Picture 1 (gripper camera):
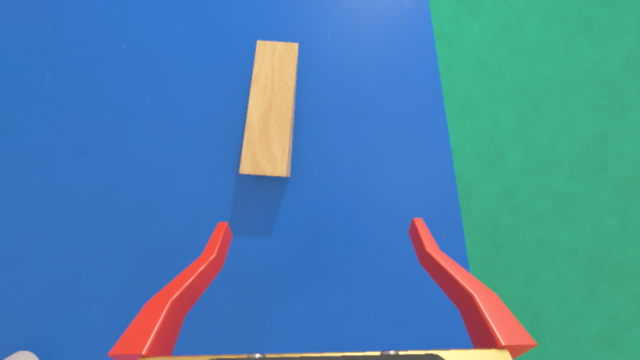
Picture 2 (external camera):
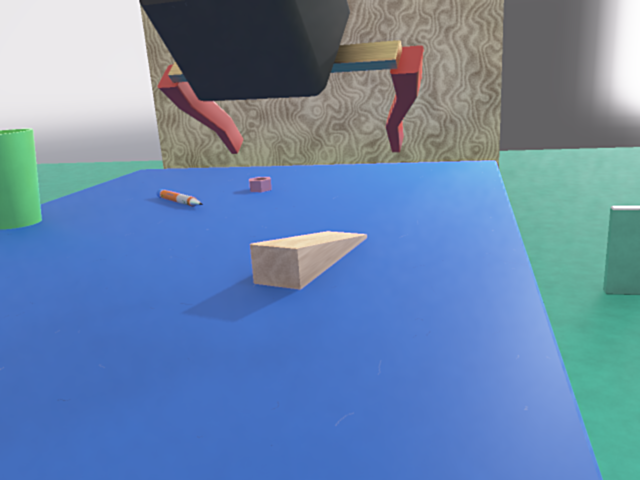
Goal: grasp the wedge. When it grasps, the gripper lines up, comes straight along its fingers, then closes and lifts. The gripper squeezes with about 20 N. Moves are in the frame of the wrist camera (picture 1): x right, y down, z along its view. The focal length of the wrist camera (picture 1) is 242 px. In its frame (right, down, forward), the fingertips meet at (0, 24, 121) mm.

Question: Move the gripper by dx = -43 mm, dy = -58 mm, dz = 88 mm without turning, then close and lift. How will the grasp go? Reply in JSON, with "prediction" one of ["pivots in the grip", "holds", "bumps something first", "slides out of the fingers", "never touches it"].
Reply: {"prediction": "holds"}
